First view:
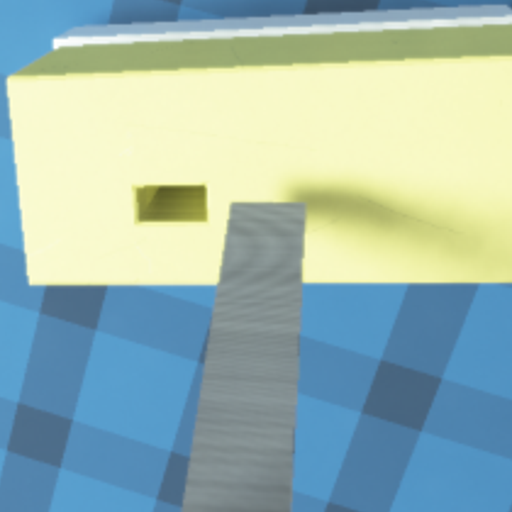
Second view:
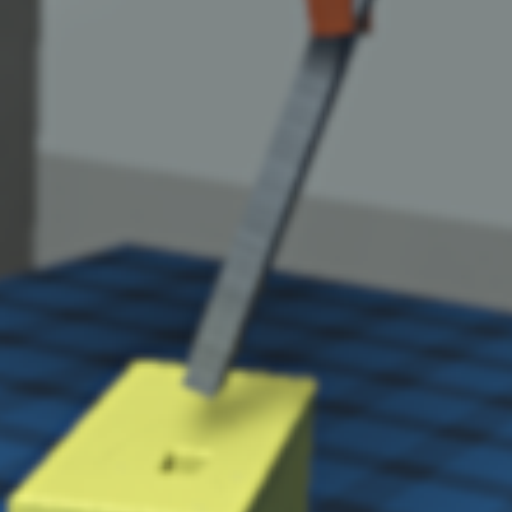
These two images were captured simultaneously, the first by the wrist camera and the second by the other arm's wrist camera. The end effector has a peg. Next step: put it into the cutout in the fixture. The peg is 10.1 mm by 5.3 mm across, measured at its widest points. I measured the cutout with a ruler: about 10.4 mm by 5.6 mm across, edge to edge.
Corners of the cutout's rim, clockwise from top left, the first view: [135, 187], [206, 185], [208, 222], [138, 223]
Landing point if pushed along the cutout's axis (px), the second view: [201, 433]
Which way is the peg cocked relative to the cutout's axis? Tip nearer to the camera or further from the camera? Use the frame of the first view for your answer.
Nearer
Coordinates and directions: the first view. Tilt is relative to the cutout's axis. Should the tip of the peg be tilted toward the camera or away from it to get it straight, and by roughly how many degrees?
Away from the camera, 16°
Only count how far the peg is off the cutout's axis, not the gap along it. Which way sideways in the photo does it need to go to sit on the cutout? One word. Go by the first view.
left
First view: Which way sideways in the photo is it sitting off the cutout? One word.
right
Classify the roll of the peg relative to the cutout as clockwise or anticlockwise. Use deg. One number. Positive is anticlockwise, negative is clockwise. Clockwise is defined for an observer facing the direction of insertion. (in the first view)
-3
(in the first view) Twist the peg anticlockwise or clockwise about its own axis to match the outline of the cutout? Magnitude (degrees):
Anticlockwise, 3°
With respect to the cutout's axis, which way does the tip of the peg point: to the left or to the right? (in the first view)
Left
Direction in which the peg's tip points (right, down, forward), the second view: [-0.36, 0.88, 0.31]
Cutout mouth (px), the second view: [183, 461]
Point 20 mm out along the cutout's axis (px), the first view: [148, 250]
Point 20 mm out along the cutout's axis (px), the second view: [189, 331]
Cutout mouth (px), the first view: [171, 204]
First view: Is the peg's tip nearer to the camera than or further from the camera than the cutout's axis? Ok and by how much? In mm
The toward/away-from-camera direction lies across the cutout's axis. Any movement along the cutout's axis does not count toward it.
Nearer, 6 mm
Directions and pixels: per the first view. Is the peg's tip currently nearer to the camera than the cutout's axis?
Yes
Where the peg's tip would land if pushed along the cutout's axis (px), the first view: [271, 201]
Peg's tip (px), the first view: [267, 217]
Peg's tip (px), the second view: [203, 384]
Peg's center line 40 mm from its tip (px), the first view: [245, 434]
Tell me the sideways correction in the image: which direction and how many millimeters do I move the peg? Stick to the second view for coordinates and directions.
Left, 2 mm
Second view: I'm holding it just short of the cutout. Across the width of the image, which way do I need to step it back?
To the left.
